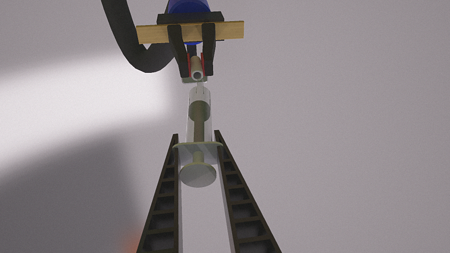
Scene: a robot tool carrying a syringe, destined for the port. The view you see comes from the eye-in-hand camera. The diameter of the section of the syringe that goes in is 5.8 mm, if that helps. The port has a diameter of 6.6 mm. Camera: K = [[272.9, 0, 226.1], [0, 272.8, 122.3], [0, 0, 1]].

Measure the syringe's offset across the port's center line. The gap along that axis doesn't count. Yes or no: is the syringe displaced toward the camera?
Yes
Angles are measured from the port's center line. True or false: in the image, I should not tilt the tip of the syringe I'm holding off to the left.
False
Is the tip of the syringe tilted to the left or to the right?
The tip is tilted to the right.
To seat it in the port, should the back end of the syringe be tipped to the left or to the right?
right
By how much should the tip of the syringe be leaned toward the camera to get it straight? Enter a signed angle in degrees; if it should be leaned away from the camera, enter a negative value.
-3°
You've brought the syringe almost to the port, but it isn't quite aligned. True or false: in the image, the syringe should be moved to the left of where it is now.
True
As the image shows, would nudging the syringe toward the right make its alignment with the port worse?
Yes
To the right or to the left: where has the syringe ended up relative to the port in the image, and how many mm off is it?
To the right, 1.8 mm
